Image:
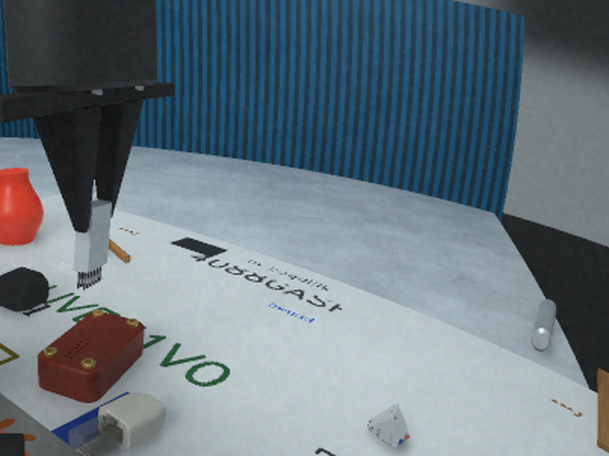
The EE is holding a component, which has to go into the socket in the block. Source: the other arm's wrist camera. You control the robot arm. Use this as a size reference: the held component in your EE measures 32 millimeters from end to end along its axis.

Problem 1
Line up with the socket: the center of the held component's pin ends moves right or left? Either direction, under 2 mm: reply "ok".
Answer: left
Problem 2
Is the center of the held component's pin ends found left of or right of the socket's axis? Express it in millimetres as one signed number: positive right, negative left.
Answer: 5
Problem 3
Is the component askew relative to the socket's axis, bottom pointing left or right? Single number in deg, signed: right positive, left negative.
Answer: -4
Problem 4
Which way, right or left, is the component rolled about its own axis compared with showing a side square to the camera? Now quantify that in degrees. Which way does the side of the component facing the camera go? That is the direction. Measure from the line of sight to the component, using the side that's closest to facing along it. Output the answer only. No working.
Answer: left, 26 deg
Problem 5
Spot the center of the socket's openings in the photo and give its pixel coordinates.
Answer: [76, 349]
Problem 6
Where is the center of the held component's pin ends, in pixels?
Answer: [89, 284]
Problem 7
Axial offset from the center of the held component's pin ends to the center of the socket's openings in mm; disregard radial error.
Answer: 29 mm
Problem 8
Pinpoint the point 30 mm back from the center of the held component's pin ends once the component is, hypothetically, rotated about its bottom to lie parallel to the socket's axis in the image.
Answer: [88, 209]
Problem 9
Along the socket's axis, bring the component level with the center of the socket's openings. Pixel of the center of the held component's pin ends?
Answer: [88, 349]
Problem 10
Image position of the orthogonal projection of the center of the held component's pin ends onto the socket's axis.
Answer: [76, 284]
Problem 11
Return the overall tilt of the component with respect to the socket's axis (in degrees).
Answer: 5 deg
